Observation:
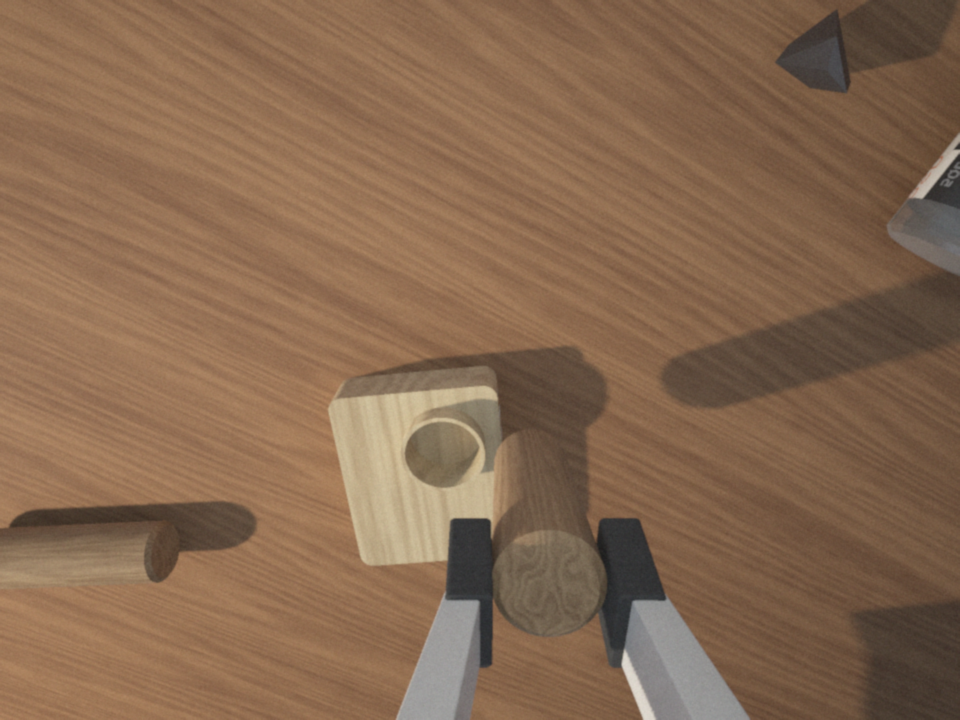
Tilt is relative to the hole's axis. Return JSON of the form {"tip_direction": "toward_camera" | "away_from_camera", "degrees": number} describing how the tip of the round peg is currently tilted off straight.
{"tip_direction": "away_from_camera", "degrees": 13}
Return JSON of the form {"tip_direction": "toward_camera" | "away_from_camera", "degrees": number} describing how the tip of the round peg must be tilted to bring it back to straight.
{"tip_direction": "toward_camera", "degrees": 13}
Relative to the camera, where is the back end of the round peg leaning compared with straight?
Toward the camera
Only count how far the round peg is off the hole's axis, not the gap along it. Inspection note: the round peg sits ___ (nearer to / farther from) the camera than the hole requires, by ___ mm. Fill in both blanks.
Nearer to, 2.1 mm
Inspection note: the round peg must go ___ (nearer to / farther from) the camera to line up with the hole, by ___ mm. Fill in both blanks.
Farther from, 2.1 mm
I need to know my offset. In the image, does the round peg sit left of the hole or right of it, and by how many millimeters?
Right of it, 33.0 mm
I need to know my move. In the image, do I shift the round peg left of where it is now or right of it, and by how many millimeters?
Left of it, 33.0 mm
